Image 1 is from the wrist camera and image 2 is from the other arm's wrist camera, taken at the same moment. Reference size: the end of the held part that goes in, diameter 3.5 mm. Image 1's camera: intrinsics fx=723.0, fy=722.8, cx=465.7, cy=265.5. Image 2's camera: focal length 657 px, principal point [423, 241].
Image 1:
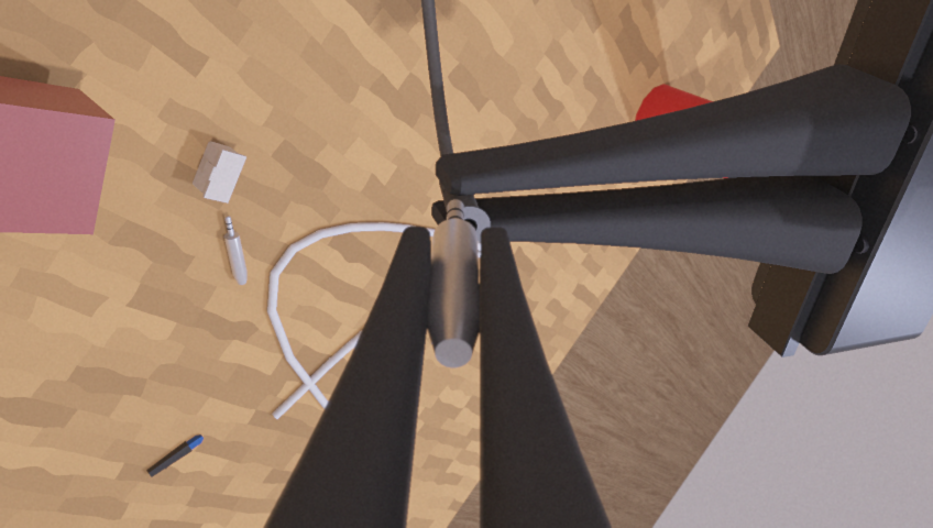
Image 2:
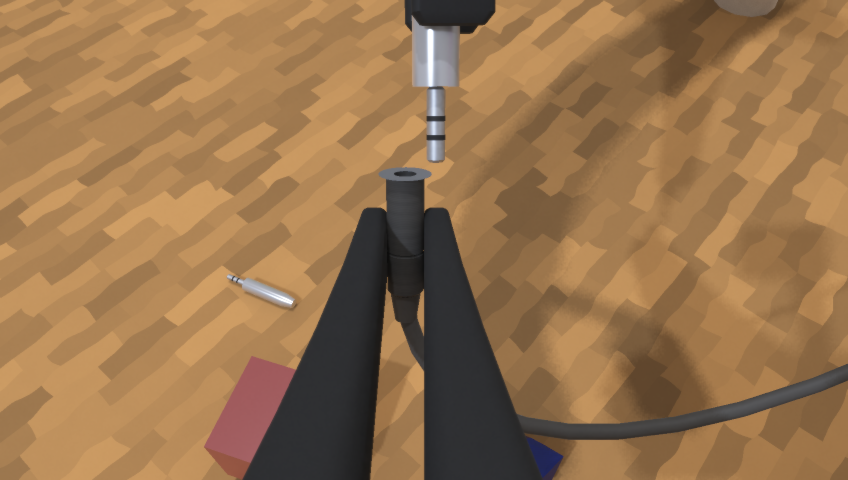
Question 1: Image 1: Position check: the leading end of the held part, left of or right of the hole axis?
left

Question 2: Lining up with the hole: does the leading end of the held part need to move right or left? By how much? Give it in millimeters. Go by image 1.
right, 1 mm

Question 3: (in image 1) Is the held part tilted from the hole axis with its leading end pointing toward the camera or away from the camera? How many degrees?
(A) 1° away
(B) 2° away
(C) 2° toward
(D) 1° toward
B

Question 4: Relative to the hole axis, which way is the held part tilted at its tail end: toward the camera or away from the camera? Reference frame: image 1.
toward

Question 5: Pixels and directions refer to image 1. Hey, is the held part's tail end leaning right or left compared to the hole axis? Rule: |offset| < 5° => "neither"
left

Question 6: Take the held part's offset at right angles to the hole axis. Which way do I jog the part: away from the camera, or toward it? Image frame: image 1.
away

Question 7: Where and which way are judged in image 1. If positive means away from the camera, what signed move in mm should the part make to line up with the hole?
+7 mm
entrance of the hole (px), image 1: [467, 226]
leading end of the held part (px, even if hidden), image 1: [455, 205]
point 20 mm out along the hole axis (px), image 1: [483, 276]
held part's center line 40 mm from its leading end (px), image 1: [454, 317]
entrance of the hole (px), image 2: [405, 174]
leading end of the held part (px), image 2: [435, 162]
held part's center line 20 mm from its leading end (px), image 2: [435, 53]
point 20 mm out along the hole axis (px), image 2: [404, 63]
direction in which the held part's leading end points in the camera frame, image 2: [0.00, 0.98, 0.21]
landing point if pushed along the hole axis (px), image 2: [435, 169]
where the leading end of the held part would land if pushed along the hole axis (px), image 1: [454, 202]
